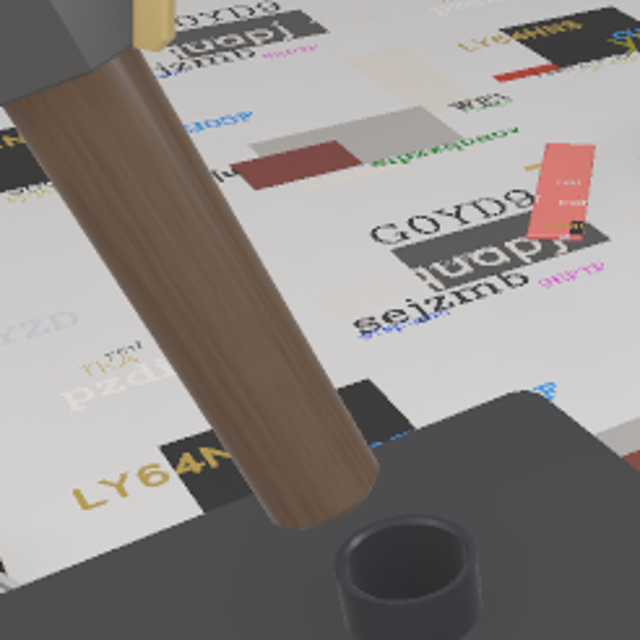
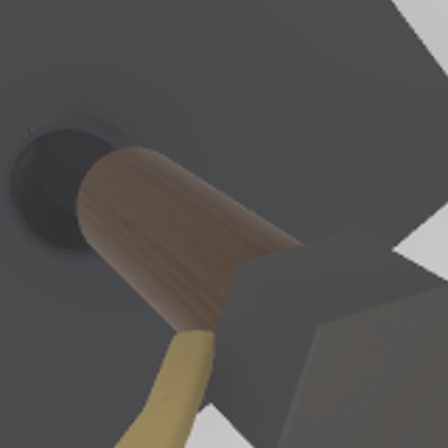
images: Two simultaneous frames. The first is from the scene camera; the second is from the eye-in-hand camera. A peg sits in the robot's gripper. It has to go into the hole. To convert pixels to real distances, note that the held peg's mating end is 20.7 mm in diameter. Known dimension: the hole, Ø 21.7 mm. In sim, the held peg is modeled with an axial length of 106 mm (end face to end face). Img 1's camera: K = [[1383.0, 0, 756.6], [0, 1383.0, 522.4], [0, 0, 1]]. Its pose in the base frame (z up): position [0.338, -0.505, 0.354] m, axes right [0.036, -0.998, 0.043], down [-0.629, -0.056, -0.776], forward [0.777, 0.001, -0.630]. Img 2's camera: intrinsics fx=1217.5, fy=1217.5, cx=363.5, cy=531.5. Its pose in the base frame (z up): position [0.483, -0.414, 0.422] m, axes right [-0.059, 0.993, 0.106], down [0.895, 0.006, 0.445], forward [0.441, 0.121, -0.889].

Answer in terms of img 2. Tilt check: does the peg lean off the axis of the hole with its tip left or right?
left
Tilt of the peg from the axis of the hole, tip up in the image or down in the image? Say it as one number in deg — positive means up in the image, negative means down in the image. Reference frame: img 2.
2
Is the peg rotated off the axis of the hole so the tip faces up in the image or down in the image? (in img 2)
up
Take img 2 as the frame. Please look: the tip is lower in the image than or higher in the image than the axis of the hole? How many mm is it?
higher, 1 mm
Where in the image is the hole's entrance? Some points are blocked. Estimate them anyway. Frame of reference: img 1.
x=405, y=557
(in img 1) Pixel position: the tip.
x=329, y=498
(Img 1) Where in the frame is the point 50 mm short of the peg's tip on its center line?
x=179, y=252
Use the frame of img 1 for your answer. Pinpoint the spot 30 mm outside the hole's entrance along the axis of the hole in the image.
x=385, y=424
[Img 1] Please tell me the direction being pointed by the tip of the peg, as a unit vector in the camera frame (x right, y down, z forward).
[0.29, 0.76, 0.58]
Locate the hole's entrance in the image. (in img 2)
x=73, y=193
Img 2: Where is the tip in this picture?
x=131, y=205
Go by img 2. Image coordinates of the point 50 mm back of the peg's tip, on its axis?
x=228, y=281
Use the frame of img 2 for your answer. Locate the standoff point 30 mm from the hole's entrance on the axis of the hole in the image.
x=54, y=229
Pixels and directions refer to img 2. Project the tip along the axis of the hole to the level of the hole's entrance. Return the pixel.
x=136, y=189
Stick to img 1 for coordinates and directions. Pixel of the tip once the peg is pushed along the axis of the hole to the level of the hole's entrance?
x=341, y=558
